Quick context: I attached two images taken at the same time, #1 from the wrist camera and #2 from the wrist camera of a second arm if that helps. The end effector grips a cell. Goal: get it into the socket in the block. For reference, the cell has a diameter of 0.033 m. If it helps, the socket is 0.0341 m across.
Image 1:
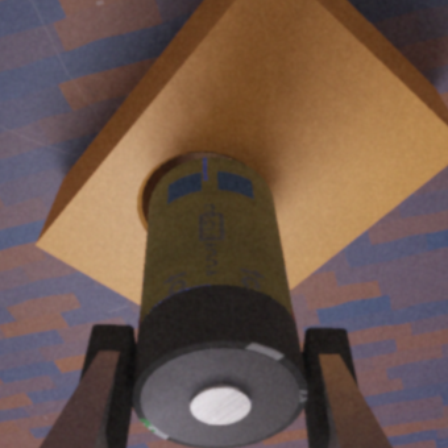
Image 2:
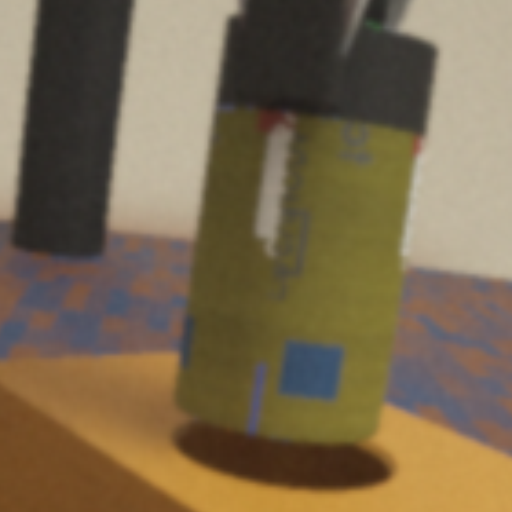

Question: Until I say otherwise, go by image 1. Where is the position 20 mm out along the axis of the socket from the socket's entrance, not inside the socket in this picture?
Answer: (199,256)
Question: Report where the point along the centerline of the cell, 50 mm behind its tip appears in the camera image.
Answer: (218,356)
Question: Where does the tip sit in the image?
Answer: (212,211)
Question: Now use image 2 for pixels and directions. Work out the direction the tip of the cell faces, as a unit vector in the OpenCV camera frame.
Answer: [-0.14, 0.97, 0.21]
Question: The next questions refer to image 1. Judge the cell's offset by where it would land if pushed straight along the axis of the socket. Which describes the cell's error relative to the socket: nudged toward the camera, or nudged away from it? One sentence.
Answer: It's nudged toward the camera.
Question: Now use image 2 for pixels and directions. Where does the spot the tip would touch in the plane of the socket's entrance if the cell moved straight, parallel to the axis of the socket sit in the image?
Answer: (272,442)
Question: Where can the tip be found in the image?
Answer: (275,416)
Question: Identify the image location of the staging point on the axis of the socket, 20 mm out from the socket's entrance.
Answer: (302,326)
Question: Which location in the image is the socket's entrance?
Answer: (285,450)
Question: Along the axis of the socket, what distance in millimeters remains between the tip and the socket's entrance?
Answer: 4.4 mm
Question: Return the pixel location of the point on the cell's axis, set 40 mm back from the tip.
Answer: (313,164)
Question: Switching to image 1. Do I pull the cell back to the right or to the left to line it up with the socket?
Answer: left
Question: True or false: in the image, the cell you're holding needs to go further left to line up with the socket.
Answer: True
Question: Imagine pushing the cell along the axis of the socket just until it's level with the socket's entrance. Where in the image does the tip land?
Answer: (212,201)
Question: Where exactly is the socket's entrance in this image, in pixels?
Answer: (203,209)
